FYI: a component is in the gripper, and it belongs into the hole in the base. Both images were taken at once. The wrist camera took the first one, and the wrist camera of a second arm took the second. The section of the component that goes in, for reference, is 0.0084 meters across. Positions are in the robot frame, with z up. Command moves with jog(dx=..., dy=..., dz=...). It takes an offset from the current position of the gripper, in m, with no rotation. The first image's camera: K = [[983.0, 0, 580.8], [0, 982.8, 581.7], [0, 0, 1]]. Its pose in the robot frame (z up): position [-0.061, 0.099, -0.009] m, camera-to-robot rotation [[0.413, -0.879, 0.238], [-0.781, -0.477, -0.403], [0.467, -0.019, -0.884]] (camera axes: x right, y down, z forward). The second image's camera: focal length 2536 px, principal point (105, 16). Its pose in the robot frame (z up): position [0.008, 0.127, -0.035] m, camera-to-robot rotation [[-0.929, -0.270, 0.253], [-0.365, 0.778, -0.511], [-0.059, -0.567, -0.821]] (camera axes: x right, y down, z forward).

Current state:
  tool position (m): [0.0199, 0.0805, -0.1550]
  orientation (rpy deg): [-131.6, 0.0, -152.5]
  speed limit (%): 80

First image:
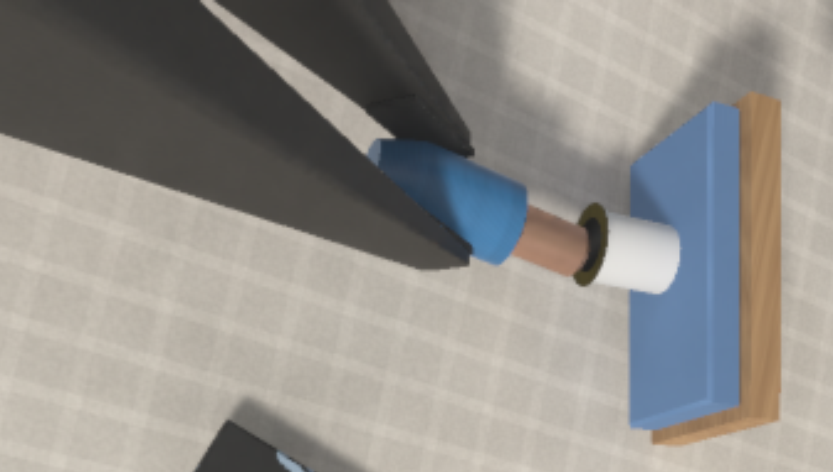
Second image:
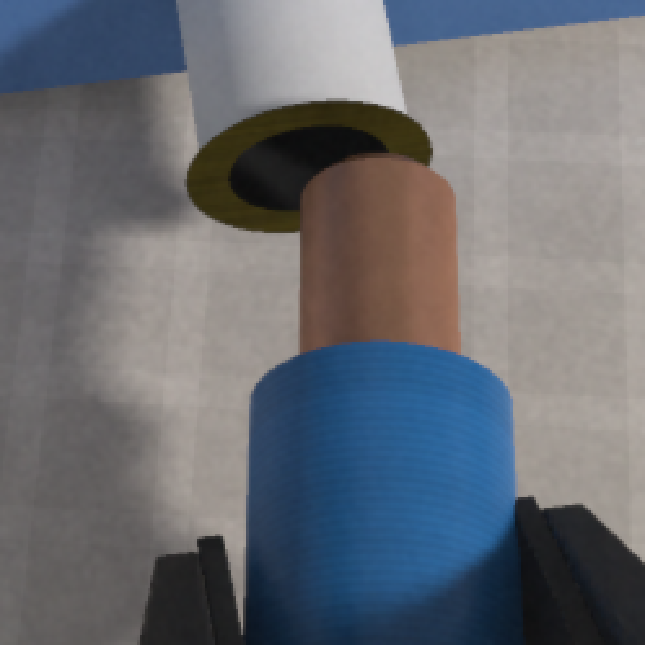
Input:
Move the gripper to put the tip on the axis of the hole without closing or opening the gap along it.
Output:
jog(dx=0.0029, dy=0.0015, dz=-0.0033)

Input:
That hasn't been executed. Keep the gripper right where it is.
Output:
jog(dx=0.0000, dy=0.0000, dz=0.0000)

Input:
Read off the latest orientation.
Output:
[-131.6, 0.0, -152.5]
